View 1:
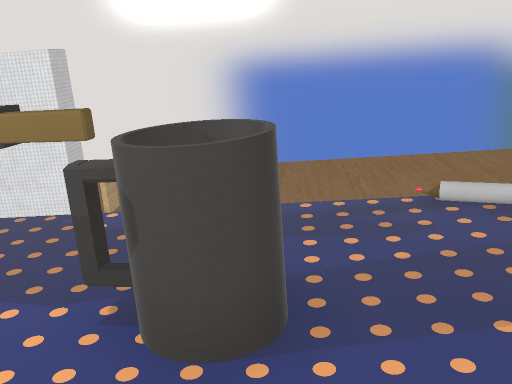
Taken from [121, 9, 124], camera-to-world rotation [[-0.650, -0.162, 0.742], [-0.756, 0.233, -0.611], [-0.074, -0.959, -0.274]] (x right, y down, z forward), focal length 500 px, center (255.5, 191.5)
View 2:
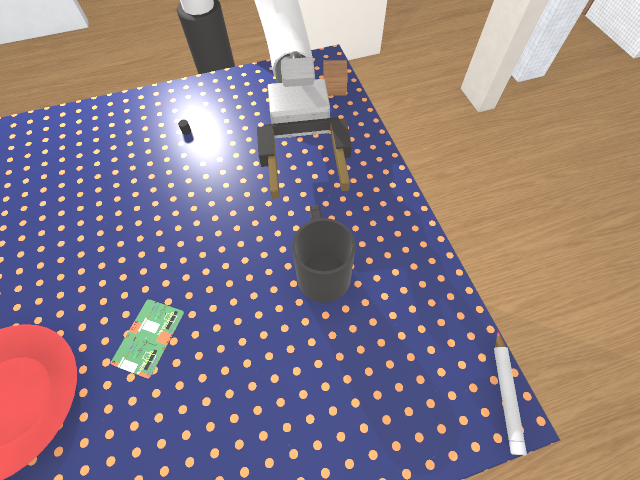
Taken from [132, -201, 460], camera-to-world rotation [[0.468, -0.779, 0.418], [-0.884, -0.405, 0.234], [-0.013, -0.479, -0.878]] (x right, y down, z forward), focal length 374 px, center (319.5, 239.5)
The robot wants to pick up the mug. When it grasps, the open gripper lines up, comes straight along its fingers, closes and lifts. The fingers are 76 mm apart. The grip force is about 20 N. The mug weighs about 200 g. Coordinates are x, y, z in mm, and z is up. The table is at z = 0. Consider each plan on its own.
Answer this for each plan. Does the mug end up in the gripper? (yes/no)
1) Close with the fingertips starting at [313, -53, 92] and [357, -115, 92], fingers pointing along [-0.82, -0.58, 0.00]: no
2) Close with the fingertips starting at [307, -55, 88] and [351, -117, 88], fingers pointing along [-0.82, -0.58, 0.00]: no
